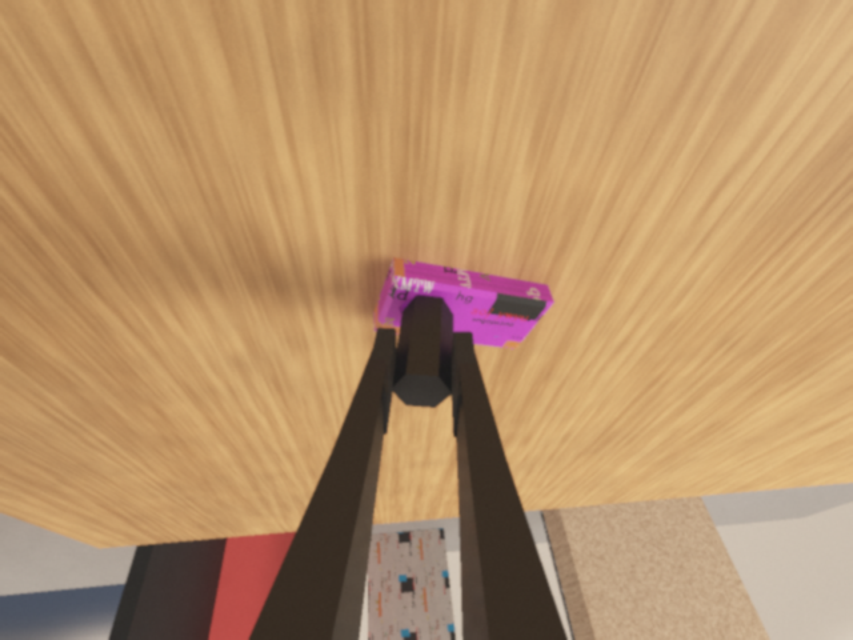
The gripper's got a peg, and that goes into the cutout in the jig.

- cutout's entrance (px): (423, 310)
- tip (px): (428, 313)
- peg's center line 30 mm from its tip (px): (423, 371)
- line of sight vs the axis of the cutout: 50 deg
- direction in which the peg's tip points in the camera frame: [0.06, -0.70, 0.71]
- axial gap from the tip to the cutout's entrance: 2.0 mm
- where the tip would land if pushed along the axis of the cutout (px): (427, 309)
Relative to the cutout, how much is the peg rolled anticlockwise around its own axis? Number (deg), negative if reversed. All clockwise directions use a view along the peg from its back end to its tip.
16
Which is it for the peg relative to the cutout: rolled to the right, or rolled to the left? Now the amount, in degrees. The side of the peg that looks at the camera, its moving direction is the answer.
left, 16 deg
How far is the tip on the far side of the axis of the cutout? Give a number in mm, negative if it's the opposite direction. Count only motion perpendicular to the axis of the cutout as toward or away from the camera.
-0.8
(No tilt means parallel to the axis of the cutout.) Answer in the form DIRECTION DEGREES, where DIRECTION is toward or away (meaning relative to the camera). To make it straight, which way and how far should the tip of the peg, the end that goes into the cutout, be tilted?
toward 8
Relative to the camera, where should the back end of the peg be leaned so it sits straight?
Away from the camera
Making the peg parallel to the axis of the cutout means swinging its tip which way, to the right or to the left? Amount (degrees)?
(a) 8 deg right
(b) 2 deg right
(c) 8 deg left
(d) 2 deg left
c
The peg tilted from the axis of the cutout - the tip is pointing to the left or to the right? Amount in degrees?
right, 8 deg
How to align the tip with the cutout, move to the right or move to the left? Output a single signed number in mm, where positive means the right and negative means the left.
-1.7
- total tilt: 11 deg
